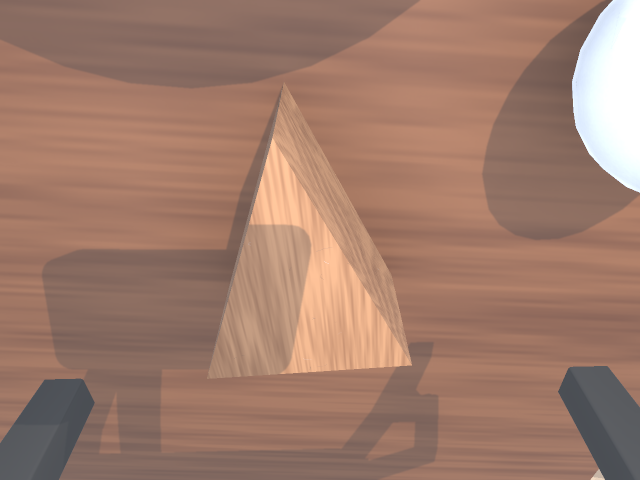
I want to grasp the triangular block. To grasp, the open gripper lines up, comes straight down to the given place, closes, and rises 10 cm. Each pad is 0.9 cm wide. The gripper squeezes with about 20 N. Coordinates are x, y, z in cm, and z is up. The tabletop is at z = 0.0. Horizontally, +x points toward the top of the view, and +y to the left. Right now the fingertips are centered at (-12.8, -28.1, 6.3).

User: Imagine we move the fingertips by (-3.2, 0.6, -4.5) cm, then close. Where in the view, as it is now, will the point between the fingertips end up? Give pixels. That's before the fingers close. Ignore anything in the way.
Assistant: (303, 338)

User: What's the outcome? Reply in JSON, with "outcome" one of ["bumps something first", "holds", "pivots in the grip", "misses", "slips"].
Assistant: {"outcome": "misses"}

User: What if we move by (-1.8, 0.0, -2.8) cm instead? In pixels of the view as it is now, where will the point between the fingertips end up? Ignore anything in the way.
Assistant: (323, 346)

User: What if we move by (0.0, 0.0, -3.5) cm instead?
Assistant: (323, 287)

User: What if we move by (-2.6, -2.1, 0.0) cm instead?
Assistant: (404, 449)

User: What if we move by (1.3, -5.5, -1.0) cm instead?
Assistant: (561, 311)

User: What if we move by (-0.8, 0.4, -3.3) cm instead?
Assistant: (309, 312)
